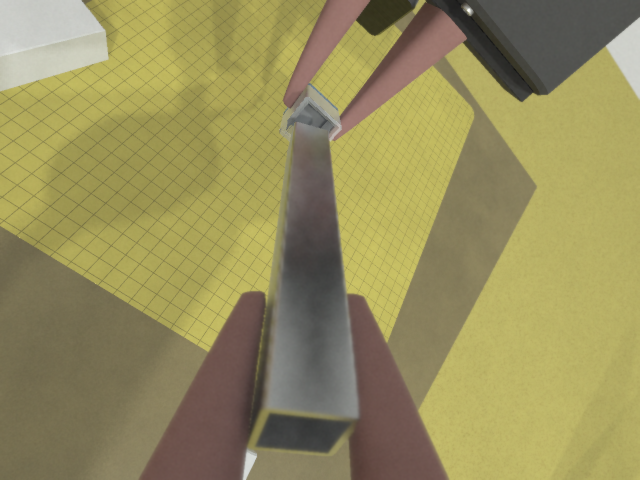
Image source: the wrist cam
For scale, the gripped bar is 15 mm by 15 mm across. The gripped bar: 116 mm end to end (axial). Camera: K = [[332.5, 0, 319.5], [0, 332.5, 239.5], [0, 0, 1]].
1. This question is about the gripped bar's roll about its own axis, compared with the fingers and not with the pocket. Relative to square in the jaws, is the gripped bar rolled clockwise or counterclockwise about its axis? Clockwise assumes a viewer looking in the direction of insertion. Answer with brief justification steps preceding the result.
Across its leading end, its midline runs from x=290, y=138 to x=324, y=147
Square in the fingers, that would run from x=290, y=141 to x=325, y=143
So it's rolled about 13° clockwise
Answer: Clockwise

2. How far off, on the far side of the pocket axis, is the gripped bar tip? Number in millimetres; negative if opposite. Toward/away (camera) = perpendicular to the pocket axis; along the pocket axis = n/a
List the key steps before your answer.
Leading end at x=307, y=142, pocket at x=310, y=129
Gap along the axis ≈ 11.2 mm
Pushed straight in, it lands at x=307, y=133
Its miss has a component of 3.9 px away from the camera
Scale that way ≈ 2.18 px/mm
Offset = 3.9 / 2.18 = 1.8 mm
Answer: 1.8

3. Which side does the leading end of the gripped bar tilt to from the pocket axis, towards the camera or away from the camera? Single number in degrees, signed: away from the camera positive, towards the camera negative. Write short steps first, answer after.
If it were straight, the gripped bar would be seen about 21° from end-on
It's seen about 22° from end-on
Its back end leans 22 - 21 = 1° away from the camera, so its leading end points towards the camera
Answer: -1

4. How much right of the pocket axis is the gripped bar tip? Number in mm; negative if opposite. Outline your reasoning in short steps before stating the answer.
Leading end at x=307, y=142, pocket at x=310, y=129
Gap along the axis ≈ 11.2 mm
Pushed straight in, it lands at x=307, y=133
Its miss has a component of 2.4 px left
Scale that way ≈ 2.2 px/mm
Offset = 2.4 / 2.2 = 1.1 mm
Answer: -1.1

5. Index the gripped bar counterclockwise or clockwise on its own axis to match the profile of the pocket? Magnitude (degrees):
25 degrees clockwise

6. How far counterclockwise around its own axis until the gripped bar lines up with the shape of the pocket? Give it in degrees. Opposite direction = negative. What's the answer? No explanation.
-25
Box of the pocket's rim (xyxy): [285, 104, 335, 153]
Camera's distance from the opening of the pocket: 15.9 cm
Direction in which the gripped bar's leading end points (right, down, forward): [-0.02, -0.62, 0.78]
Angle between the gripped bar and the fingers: 1 degree
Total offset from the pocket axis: 2.1 mm
